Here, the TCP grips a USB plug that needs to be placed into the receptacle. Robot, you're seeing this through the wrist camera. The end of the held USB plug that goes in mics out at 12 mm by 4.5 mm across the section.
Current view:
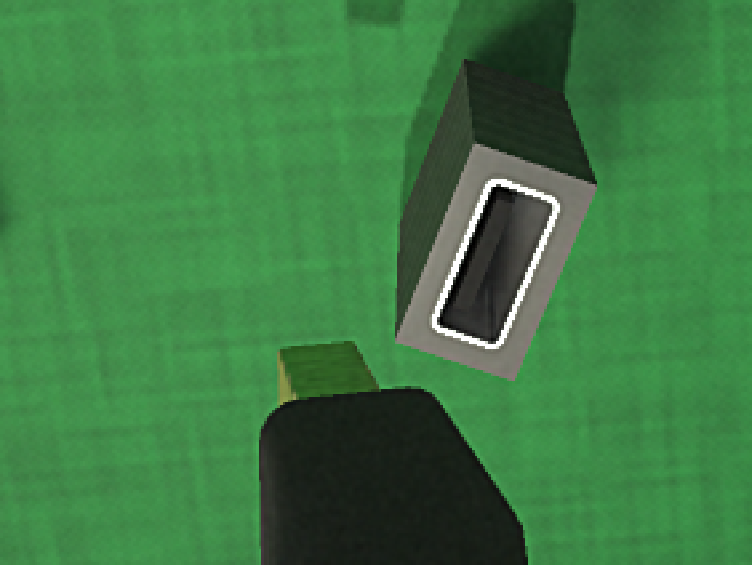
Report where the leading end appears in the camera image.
(318, 449)
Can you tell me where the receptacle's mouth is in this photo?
(494, 264)
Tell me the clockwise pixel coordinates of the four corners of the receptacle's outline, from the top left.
(492, 181), (556, 203), (496, 346), (434, 325)
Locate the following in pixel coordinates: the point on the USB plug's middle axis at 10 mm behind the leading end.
(347, 533)
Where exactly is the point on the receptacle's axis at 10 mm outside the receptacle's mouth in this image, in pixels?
(504, 339)
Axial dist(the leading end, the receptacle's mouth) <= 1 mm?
no
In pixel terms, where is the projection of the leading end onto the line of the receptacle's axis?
(519, 451)
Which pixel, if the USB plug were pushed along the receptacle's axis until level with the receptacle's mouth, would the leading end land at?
(343, 264)
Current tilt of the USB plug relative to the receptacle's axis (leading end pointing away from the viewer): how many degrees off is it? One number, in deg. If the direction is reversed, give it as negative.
15
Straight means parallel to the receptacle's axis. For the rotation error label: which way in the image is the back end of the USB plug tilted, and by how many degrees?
Right, 13°
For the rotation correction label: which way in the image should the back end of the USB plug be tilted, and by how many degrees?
Left, 13°
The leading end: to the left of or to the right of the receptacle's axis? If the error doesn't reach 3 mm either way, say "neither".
left
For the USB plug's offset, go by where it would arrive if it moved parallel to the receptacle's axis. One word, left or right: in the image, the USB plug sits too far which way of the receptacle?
left
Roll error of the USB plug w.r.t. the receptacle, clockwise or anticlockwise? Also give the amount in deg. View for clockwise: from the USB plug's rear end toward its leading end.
anticlockwise, 20°
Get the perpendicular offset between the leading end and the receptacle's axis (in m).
0.0114 m
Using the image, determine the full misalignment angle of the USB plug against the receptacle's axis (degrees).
20°
